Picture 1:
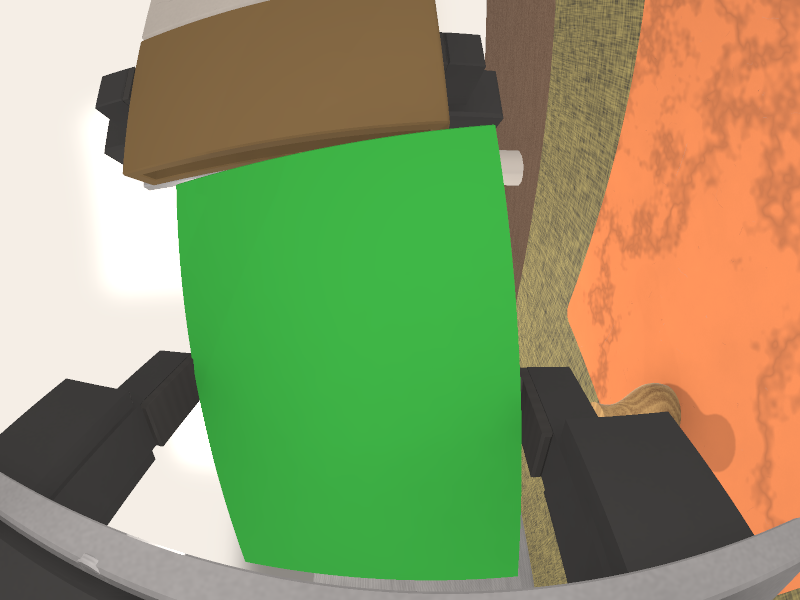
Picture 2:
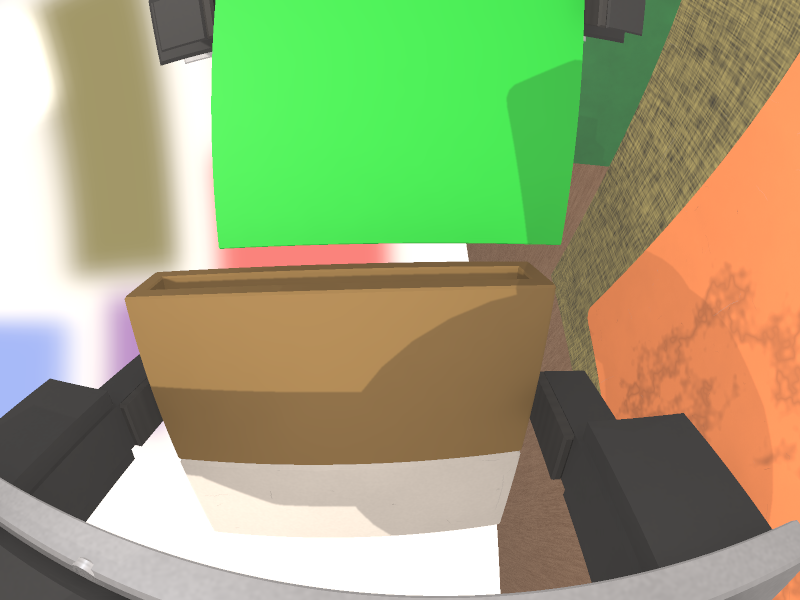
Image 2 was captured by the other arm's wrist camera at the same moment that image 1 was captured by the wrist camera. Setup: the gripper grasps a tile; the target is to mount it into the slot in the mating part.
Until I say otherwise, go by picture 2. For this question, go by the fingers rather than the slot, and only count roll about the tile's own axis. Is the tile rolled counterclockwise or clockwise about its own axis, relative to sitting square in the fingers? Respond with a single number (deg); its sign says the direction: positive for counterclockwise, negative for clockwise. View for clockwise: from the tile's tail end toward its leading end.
+5
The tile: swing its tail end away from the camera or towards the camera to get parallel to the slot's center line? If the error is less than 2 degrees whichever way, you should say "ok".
ok
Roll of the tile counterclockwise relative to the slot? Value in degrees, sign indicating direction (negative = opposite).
+6
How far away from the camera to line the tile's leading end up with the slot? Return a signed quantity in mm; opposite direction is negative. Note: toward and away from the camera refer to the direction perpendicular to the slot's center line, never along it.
-7.3
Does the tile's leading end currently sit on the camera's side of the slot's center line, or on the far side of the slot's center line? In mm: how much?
7.3 mm to the far side
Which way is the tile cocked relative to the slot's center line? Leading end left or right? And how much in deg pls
2 degrees left
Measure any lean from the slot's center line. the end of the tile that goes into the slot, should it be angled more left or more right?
right
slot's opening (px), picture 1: (272, 152)
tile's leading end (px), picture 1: (318, 152)
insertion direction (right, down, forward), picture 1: [-0.06, -1.00, -0.05]
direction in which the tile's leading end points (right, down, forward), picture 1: [-0.10, -0.99, -0.07]
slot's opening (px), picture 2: (333, 275)
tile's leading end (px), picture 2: (401, 240)
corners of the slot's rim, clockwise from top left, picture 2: (147, 289), (162, 277), (518, 266), (531, 278)
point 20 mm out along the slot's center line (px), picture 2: (328, 157)
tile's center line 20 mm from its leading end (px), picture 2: (407, 131)
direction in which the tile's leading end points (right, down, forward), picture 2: [-0.05, 0.91, 0.42]
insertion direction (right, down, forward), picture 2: [-0.01, 0.92, 0.40]
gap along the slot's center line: 4.1 mm
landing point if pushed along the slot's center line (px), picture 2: (401, 261)
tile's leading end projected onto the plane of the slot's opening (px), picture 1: (318, 133)
